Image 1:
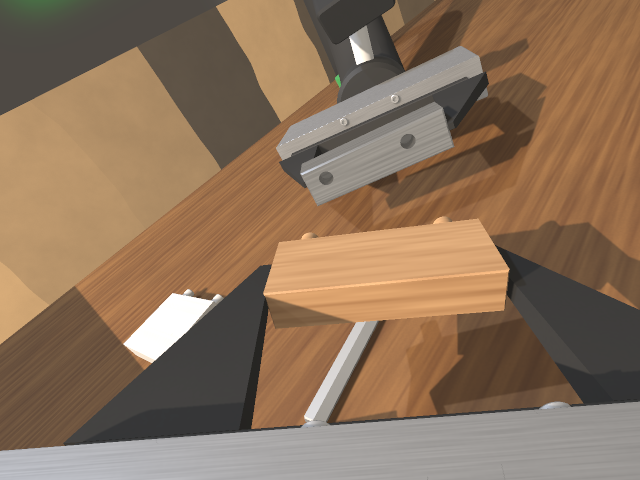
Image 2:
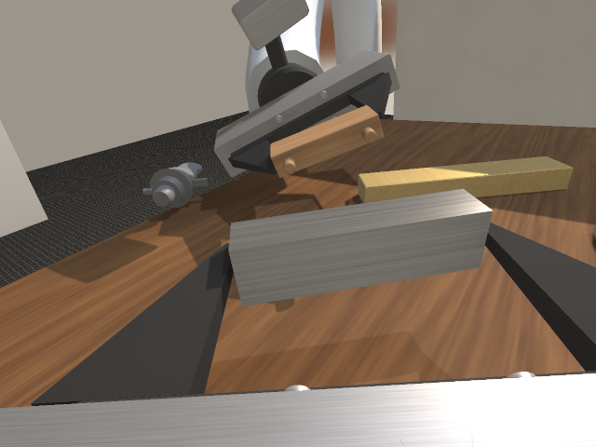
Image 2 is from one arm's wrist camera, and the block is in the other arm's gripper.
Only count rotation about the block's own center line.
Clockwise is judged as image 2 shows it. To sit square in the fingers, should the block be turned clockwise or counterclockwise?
counterclockwise
